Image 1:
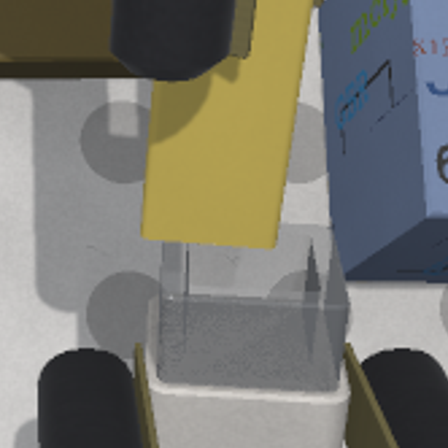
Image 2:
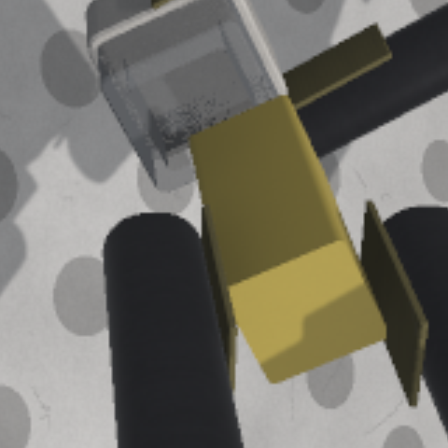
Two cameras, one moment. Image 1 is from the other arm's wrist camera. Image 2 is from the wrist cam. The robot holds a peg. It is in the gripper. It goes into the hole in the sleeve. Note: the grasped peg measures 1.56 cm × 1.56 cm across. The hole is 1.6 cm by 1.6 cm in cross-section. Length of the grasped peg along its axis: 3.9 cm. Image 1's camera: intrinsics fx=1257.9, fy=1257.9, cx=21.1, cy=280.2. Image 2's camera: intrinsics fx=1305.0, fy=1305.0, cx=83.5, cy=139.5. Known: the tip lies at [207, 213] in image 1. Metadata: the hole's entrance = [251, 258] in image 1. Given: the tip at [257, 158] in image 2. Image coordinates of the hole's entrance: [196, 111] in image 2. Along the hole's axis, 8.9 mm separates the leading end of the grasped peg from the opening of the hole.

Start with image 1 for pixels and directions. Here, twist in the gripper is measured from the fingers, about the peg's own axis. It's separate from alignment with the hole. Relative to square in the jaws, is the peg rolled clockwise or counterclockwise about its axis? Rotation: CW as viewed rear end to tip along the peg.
counterclockwise
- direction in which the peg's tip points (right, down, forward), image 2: [-0.03, -0.46, 0.89]
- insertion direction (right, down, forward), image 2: [-0.02, -0.50, 0.87]
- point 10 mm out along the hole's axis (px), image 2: [203, 144]
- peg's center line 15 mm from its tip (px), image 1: [221, 96]

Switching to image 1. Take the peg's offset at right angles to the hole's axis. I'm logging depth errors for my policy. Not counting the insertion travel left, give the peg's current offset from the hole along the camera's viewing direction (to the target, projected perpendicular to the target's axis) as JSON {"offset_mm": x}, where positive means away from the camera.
{"offset_mm": -6.4}
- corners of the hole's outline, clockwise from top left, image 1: [188, 228], [309, 233], [321, 292], [188, 285]
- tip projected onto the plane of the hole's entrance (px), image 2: [249, 128]
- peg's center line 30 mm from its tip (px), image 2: [292, 271]

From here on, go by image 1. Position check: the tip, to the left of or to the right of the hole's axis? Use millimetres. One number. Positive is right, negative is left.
-5.9

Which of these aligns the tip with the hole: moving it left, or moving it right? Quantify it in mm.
right, 5.9 mm

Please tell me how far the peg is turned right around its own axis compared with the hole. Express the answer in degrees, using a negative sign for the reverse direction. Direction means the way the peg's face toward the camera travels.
-0.1
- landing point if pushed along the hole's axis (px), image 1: [202, 278]
